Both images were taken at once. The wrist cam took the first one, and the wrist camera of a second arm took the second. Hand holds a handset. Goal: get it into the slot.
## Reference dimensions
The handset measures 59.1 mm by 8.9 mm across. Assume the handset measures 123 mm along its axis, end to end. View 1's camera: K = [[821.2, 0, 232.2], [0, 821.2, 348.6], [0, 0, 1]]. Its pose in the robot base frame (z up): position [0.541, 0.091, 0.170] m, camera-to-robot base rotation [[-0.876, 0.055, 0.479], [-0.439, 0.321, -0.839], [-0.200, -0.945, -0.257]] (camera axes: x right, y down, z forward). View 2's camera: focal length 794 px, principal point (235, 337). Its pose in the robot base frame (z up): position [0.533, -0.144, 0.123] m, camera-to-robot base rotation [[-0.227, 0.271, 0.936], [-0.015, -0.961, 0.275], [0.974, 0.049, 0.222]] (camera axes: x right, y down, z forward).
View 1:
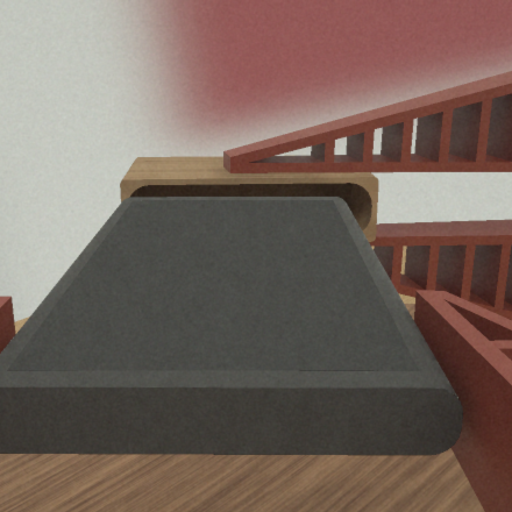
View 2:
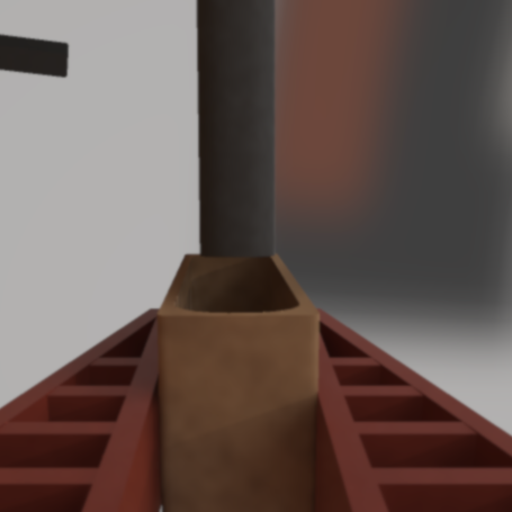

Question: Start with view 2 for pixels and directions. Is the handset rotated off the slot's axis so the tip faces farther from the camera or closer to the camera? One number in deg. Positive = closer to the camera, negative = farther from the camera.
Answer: 3

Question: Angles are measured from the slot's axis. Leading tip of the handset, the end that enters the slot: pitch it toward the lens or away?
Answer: Away

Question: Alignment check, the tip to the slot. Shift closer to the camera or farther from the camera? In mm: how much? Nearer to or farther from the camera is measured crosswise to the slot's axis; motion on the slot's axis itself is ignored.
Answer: closer, 4.5 mm

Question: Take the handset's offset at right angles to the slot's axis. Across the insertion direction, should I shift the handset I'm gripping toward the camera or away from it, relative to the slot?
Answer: I should shift it toward the camera.

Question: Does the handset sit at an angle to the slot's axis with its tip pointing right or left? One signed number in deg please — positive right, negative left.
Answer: 0
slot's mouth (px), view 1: (249, 211)
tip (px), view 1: (233, 213)
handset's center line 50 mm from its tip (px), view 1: (227, 263)
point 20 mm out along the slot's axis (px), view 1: (253, 227)
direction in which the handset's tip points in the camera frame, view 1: [0.02, -0.35, 0.94]
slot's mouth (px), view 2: (233, 275)
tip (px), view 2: (233, 246)
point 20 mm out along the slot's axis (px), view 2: (233, 134)
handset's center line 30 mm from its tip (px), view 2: (232, 37)
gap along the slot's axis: 3.8 mm
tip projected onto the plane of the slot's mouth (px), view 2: (234, 272)
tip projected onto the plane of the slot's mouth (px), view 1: (232, 211)

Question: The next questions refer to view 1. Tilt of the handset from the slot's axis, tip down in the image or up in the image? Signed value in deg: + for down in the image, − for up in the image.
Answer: 0

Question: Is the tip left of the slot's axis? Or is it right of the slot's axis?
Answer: left

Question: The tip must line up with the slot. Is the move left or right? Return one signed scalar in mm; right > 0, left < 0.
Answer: 4.5
